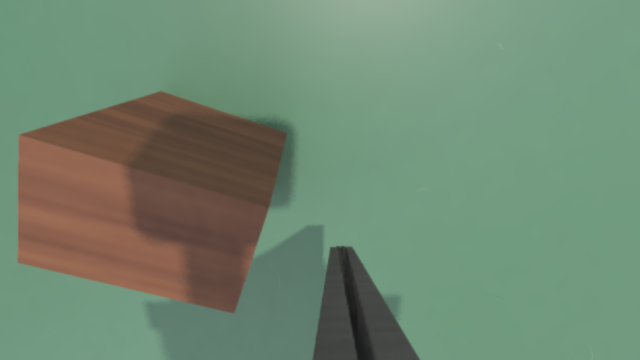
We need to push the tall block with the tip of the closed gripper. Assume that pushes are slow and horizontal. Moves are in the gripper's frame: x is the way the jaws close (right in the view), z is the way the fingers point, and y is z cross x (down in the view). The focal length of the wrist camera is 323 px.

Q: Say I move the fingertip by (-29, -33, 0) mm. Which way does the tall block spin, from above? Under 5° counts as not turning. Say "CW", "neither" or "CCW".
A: CCW

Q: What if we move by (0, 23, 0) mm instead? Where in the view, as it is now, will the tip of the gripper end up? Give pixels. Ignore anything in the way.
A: (339, 313)

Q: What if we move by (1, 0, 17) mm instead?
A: (338, 234)

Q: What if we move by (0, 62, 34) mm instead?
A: (331, 320)

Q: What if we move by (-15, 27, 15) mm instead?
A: (299, 294)

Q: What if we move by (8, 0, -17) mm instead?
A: (373, 295)

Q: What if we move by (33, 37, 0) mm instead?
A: (421, 338)
